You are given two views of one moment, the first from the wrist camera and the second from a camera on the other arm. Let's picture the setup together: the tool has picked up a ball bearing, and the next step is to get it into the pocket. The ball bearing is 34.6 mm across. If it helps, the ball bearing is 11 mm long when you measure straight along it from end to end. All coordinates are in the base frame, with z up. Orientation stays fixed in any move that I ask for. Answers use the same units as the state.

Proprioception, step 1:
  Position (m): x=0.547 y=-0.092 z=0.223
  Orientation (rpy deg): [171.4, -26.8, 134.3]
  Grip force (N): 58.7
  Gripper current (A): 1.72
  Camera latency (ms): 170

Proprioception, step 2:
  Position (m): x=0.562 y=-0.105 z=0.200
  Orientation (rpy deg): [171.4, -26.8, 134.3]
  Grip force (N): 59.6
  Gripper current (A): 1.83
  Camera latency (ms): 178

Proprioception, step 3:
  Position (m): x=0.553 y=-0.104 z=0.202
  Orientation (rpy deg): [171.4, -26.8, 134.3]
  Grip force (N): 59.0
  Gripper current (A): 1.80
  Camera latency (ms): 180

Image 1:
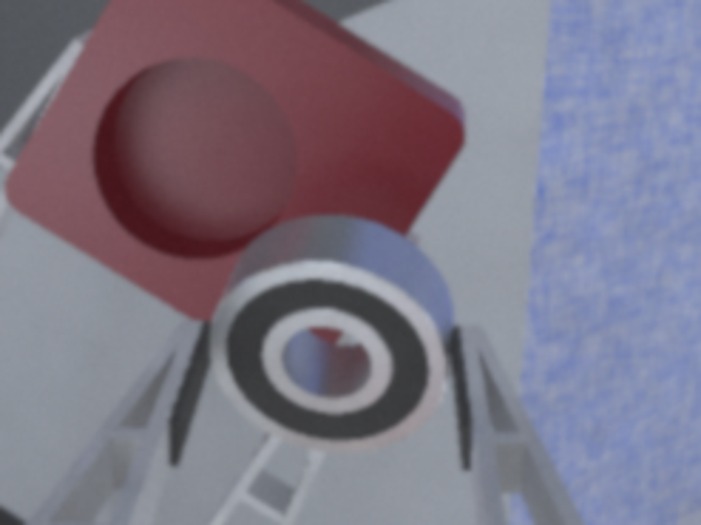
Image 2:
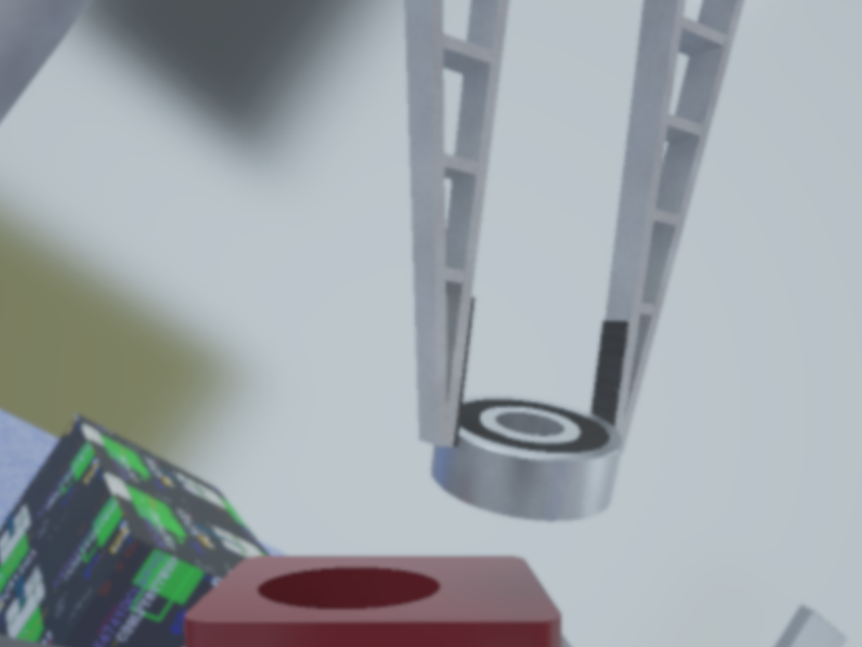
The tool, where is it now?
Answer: x=0.553 y=-0.104 z=0.202

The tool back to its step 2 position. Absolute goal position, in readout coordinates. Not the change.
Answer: x=0.562 y=-0.105 z=0.200
